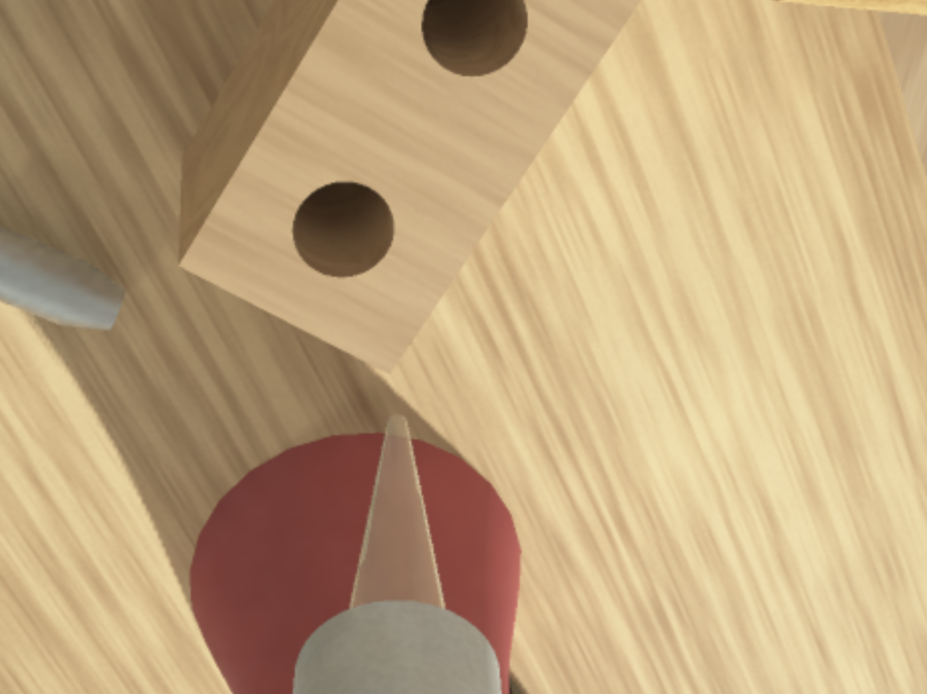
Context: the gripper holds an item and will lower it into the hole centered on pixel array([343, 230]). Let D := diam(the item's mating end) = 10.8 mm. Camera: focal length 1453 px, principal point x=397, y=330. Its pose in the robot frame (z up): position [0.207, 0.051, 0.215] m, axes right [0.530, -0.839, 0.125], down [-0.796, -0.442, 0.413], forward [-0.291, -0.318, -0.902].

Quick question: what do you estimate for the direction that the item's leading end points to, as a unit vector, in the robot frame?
[0.15, -0.05, -0.99]

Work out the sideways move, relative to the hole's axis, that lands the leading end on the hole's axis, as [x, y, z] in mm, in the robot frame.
[10.2, 10.8, 0.0]

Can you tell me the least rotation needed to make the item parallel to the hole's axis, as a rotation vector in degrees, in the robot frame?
[3, 9, 0]

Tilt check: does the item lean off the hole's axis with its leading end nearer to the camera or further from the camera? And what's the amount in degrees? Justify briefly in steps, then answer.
Leading end at x=397, y=422
30 mm back along its center line: x=397, y=595
If it were straight, that would be at x=436, y=569
The difference has a component of 17.1 px further from the camera
At about 8.62 px/mm, that's 17.1 / 8.62 = 2.0 mm
Its back end leans asin(2.0 / 30) = 4° that way, so its leading end points nearer to the camera
Final answer: 4° nearer

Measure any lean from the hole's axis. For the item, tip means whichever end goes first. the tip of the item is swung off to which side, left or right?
right

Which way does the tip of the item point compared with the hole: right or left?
Right

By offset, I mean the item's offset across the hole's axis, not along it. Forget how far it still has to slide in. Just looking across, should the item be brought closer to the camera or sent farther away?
closer

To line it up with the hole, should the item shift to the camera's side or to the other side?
the camera's side

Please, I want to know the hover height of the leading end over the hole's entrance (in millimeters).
24.7
